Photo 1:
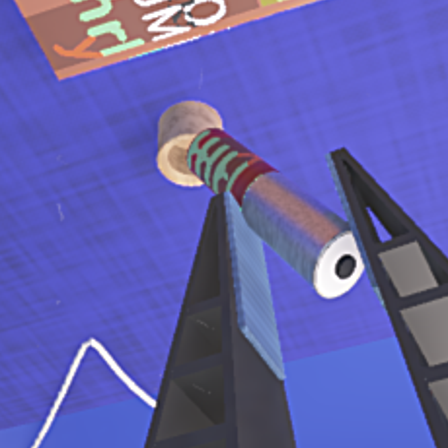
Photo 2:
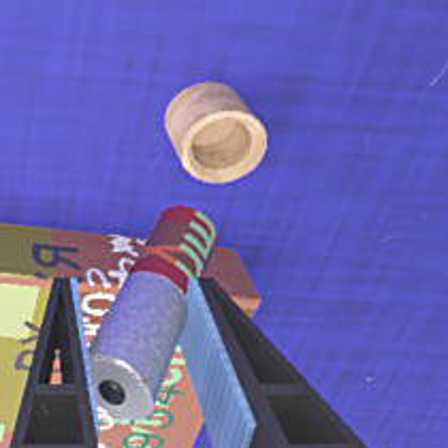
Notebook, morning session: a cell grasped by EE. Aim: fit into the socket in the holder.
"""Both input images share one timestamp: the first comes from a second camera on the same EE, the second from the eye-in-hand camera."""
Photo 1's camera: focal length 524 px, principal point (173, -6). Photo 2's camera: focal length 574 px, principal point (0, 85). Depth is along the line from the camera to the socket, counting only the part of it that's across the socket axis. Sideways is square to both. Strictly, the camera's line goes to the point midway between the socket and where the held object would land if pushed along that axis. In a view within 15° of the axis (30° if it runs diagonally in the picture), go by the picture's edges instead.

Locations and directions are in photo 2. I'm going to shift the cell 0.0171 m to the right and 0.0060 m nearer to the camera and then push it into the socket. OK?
Not yet. Swing the cell's rear end 26 deg to the right and 18 deg further from the camera, pivoting on its tip. Then make that move, and slide it straight in.
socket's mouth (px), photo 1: (191, 161)
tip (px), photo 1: (208, 151)
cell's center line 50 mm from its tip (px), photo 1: (342, 264)
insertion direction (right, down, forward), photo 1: [0.00, -0.44, 0.90]
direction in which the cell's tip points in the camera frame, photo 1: [-0.46, -0.18, 0.87]
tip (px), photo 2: (187, 229)
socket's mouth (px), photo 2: (224, 148)
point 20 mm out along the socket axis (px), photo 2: (255, 197)
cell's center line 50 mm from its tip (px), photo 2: (113, 389)
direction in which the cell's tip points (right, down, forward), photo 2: [0.51, -0.37, 0.77]
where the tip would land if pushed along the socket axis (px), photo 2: (171, 192)
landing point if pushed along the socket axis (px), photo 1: (205, 116)
